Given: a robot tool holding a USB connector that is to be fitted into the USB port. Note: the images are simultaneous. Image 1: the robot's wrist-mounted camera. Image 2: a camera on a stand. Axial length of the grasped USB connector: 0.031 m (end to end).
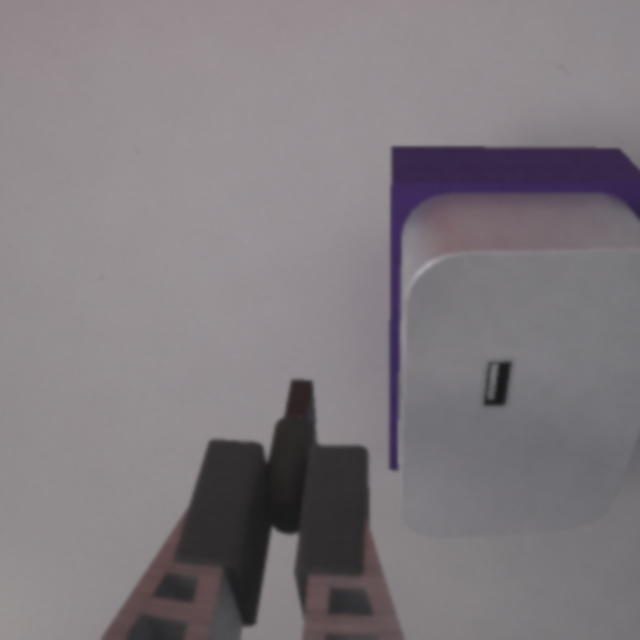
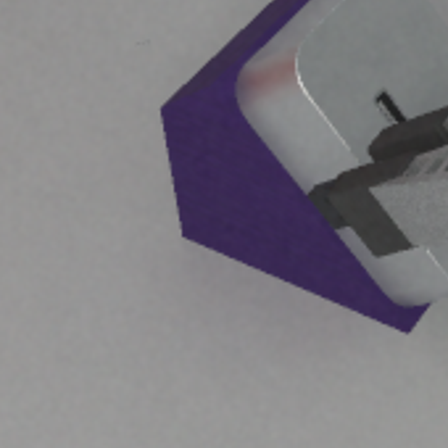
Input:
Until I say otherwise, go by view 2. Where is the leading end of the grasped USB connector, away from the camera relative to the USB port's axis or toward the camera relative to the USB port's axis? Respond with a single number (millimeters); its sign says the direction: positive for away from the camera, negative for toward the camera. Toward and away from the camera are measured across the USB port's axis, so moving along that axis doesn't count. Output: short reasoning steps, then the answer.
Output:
View 2: tip at x=325, y=207, USB port at x=393, y=113
View 1: tip at x=304, y=400, USB port at x=497, y=384
Let g be the gap along the axis, d the offset away from view 2's camera, and s the offset downward in view 2
s ≈ 17.9 mm
In view 2 it looks -24.5 mm out along the axis: 0.68 g + 0.73 d - 0.02 s = -24.5
In view 1 it looks -39.1 mm across the axis (right is positive): 0.78 d - 0.63 s = -39.1
Solving: g = 2.8 mm, d = -35.7 mm
Answer: -35.7
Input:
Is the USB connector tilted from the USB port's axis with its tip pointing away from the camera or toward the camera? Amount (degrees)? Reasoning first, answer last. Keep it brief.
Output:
Tip at x=325, y=207
10 mm back along its center line: x=349, y=200
If it were straight, that would be at x=349, y=200
The difference has a component of 0.0 px away from the camera
At about 3.08 px/mm, that's 0.0 / 3.08 = 0.0 mm
Its rear end leans asin(0.0 / 10) = 0° that way
Answer: 0 deg
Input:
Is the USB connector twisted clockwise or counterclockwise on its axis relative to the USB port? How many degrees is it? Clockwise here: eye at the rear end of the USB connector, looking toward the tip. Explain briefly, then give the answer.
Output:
Across its tip, its midline runs from x=310, y=189 to x=339, y=225
Matched to the USB port, that would run from x=310, y=189 to x=339, y=225
So it's rolled about 0°
Answer: 0 deg
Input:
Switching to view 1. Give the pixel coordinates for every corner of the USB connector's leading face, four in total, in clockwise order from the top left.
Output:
x=290, y=378, x=313, y=378, x=316, y=421, x=295, y=420
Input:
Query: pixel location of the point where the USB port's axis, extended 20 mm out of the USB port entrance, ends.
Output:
x=512, y=452
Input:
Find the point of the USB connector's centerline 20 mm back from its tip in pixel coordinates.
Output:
x=292, y=471
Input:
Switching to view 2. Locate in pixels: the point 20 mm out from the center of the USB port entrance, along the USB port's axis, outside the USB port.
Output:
x=441, y=95
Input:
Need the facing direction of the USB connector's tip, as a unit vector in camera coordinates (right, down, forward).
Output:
[-0.72, 0.20, 0.67]
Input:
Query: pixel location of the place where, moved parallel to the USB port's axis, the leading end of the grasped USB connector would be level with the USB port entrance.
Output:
x=317, y=210
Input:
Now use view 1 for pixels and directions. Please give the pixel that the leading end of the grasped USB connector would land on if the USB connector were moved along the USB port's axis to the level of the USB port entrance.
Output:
x=305, y=390
